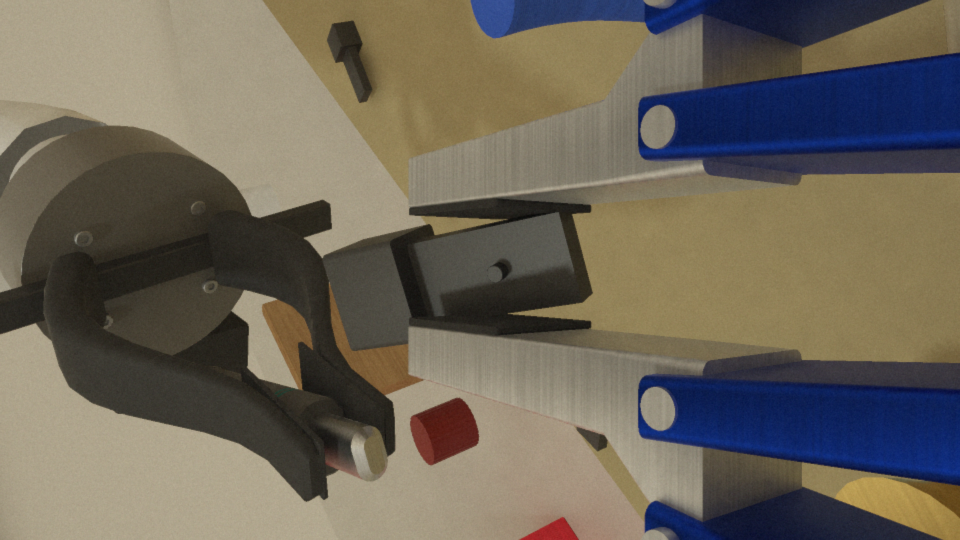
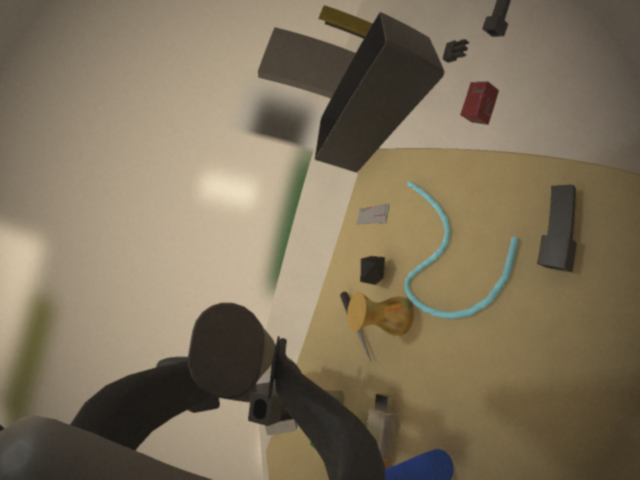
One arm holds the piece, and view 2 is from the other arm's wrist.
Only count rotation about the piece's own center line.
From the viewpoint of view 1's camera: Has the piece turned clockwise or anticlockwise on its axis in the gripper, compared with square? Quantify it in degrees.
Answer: 16° anticlockwise
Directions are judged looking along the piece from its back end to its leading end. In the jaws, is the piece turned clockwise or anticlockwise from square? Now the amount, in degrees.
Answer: 16° anticlockwise
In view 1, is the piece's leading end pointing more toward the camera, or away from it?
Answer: away
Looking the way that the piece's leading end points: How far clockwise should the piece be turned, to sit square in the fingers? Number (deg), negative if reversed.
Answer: 16
